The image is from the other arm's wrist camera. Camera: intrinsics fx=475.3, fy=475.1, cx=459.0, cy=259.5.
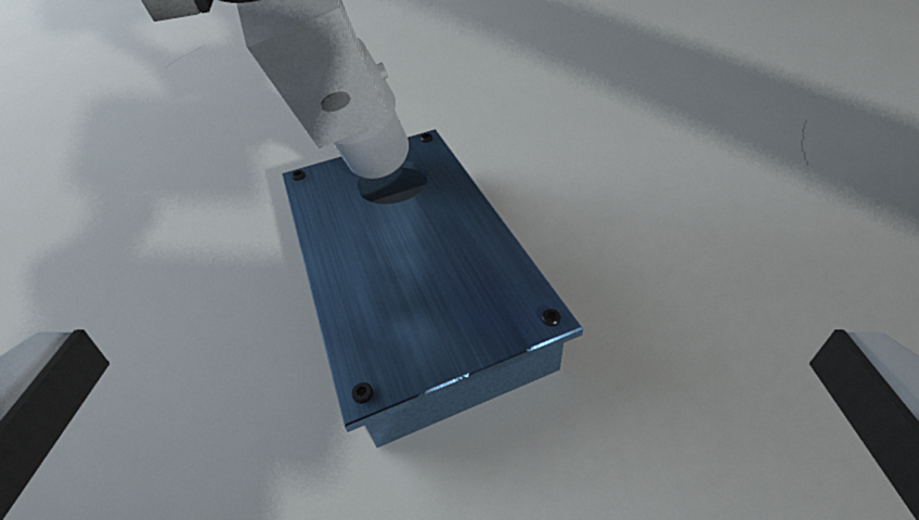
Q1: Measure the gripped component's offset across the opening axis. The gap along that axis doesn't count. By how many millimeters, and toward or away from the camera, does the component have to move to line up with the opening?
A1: 6.1 mm toward the camera.
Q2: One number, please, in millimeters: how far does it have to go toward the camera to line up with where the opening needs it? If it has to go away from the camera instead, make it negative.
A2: +6.1 mm
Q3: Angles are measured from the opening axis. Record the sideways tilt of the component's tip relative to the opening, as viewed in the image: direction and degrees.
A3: Right, 10°
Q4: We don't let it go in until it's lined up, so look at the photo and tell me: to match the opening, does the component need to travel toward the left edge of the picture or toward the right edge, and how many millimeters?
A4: Toward the right edge, 2.4 mm
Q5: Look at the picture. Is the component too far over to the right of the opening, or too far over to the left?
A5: left
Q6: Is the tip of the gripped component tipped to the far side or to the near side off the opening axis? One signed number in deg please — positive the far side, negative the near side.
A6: +16
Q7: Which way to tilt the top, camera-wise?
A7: Away from the camera.
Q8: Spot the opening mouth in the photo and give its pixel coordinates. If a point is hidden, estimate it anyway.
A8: (392, 181)
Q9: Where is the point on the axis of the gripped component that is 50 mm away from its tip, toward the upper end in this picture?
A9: (305, 19)
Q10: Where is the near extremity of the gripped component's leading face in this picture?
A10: (385, 176)
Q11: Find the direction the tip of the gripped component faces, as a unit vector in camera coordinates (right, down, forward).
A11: [0.19, 0.42, 0.89]
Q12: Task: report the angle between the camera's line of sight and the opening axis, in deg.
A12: 54°
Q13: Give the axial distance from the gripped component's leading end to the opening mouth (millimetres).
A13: 7.7 mm
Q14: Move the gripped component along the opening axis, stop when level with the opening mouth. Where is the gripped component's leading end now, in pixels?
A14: (382, 172)
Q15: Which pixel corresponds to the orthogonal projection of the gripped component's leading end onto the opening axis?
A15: (387, 161)
